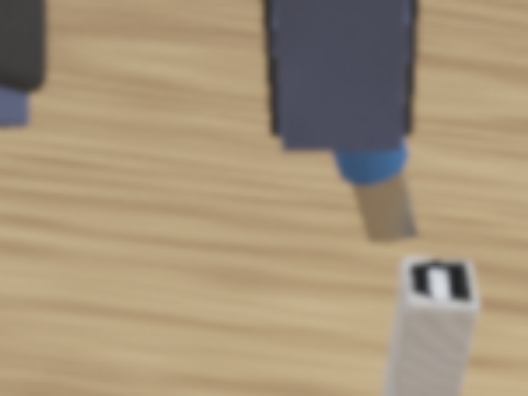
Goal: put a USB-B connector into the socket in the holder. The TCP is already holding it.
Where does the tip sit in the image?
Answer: (392, 226)

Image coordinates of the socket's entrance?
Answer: (440, 280)

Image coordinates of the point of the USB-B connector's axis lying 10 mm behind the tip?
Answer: (376, 172)

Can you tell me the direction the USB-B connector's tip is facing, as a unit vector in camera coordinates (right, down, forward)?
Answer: [0.24, 0.76, 0.61]

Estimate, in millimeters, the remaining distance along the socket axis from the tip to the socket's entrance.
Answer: 1.3 mm

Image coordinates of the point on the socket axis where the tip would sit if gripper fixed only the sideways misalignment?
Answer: (441, 273)

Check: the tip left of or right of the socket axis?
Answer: left

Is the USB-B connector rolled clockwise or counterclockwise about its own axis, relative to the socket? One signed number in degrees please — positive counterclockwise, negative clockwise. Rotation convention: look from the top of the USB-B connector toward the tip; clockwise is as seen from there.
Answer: 0

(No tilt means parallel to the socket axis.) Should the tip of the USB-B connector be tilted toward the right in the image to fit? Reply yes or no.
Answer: no

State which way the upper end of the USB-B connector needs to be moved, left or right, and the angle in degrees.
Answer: Right, 19 degrees

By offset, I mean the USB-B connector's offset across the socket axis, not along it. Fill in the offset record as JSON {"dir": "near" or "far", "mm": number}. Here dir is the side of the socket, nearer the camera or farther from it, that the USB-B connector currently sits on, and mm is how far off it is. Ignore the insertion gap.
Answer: {"dir": "far", "mm": 9.1}

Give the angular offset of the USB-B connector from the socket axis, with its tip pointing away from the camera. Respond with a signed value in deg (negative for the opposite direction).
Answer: 4

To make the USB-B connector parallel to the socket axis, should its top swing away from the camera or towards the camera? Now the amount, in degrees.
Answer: away, 4°
